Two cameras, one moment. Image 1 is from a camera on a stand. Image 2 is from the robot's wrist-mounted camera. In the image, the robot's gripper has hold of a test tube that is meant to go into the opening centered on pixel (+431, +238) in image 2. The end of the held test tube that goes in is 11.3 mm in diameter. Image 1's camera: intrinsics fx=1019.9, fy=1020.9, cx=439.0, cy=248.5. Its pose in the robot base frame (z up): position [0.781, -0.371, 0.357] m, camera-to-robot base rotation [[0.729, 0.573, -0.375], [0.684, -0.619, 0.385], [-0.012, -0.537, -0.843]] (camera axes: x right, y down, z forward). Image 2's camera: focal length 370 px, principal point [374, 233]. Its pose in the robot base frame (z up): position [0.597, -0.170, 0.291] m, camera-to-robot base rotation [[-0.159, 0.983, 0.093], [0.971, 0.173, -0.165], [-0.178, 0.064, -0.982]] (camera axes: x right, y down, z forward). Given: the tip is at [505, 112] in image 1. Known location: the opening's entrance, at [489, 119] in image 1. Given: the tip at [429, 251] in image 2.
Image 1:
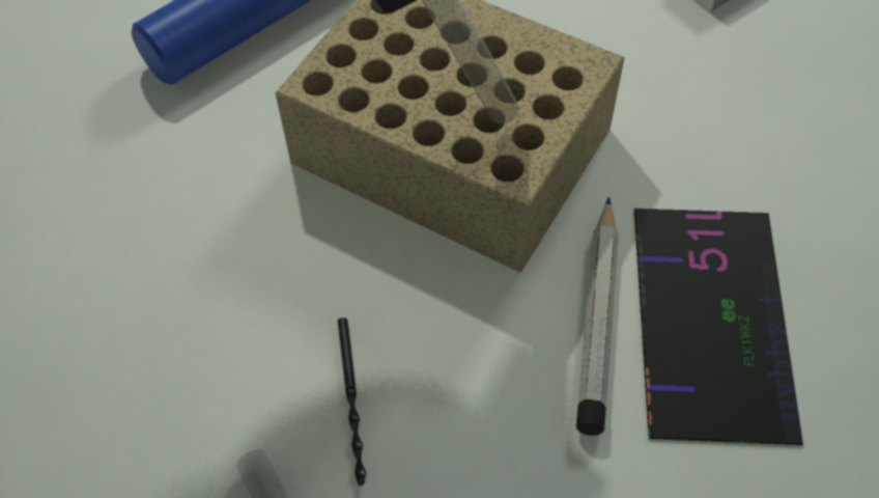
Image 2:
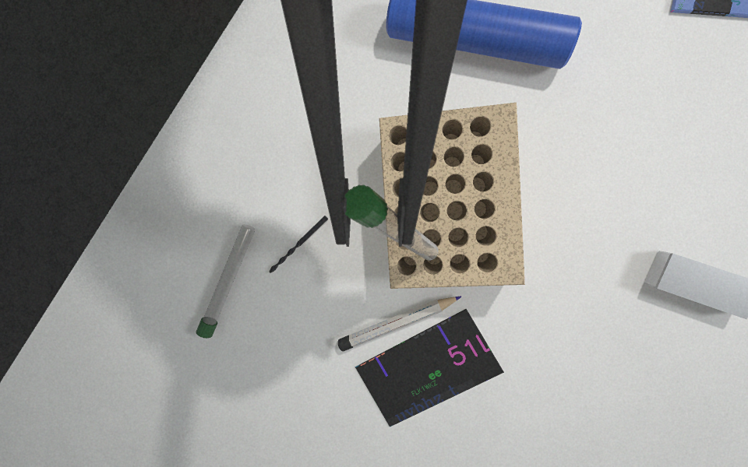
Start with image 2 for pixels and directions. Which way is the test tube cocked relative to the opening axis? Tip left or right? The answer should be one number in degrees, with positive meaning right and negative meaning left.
14

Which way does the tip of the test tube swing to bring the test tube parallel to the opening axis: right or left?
Left

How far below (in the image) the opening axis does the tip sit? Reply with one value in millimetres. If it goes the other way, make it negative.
7.3

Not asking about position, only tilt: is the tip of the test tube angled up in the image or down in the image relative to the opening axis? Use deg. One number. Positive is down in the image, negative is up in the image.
17

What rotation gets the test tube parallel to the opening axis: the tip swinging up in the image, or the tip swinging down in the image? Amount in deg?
17° up
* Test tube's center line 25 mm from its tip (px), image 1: [482, 72]
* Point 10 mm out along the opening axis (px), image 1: [489, 103]
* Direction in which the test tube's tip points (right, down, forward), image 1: [0.38, 0.47, 0.80]
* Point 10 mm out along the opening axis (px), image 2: [430, 240]
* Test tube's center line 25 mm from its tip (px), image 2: [418, 243]
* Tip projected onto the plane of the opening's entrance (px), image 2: [430, 250]
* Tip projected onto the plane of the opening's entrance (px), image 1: [504, 128]

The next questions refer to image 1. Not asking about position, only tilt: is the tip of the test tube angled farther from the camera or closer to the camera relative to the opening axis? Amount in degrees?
4° farther

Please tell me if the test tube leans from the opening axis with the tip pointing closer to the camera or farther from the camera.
Farther
